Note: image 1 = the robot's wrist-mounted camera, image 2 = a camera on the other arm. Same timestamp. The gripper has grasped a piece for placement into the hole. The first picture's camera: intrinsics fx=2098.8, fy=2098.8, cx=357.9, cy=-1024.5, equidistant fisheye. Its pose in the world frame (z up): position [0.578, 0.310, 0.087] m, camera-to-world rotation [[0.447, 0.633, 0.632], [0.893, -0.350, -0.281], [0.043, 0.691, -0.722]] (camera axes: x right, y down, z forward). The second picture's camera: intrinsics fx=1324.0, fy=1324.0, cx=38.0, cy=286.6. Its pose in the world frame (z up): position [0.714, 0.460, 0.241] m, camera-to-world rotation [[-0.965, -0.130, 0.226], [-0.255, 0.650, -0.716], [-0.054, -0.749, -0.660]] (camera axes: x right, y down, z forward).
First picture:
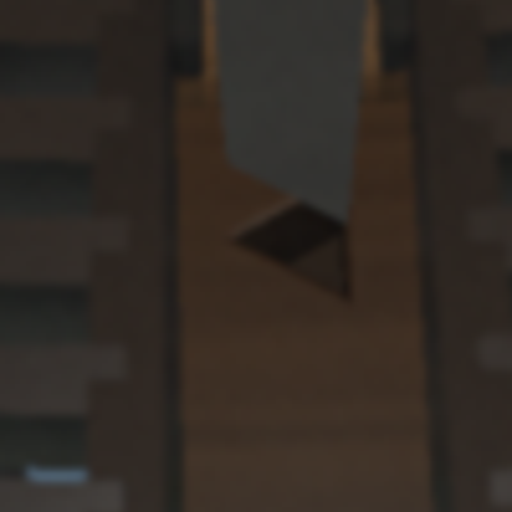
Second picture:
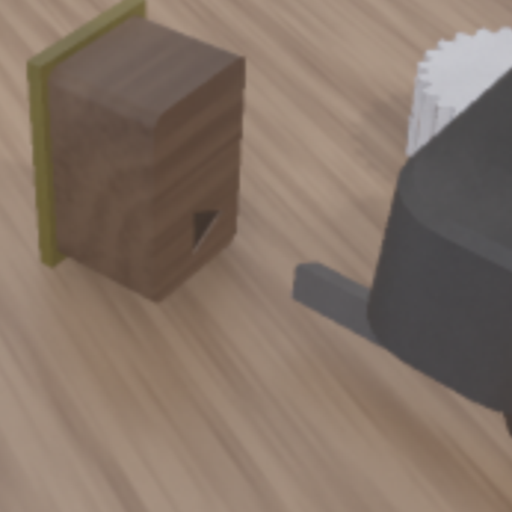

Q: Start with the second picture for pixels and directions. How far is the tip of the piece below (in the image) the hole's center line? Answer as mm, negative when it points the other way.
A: 0.3
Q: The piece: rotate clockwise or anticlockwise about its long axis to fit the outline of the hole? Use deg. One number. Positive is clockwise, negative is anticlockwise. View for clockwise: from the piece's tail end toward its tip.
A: 0.1
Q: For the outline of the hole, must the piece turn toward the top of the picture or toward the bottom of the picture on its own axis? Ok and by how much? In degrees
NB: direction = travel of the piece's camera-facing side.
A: 0.1° up
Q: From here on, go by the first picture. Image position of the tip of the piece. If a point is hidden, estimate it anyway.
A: [305, 164]
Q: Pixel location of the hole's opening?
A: [307, 235]
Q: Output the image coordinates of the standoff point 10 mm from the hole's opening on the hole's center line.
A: [306, 212]
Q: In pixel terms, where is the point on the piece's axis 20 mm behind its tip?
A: [307, 88]
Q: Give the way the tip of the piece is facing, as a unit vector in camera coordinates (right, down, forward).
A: [-0.03, 0.75, 0.66]
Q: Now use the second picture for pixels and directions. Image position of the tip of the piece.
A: [299, 273]
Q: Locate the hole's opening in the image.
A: [203, 226]
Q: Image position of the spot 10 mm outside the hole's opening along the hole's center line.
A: [239, 243]
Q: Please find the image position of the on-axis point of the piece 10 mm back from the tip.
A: [338, 294]
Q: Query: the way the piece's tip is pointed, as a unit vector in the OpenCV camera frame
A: [-0.73, -0.45, 0.51]
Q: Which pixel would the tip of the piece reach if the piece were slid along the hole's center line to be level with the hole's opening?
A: [203, 227]
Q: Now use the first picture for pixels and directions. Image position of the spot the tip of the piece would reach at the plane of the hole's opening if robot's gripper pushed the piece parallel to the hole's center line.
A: [307, 232]
